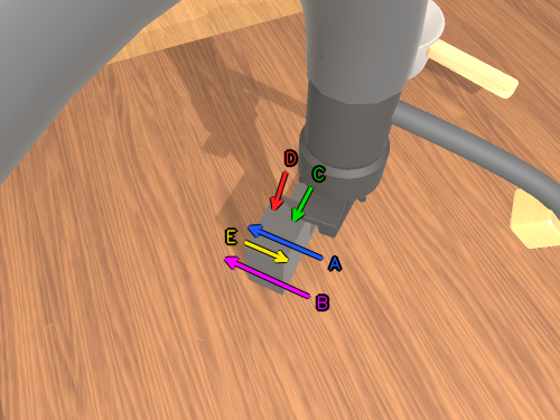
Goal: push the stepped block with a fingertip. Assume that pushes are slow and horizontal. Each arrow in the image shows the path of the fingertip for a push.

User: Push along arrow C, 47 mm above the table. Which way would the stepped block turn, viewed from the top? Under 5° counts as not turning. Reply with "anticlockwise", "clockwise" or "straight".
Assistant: straight
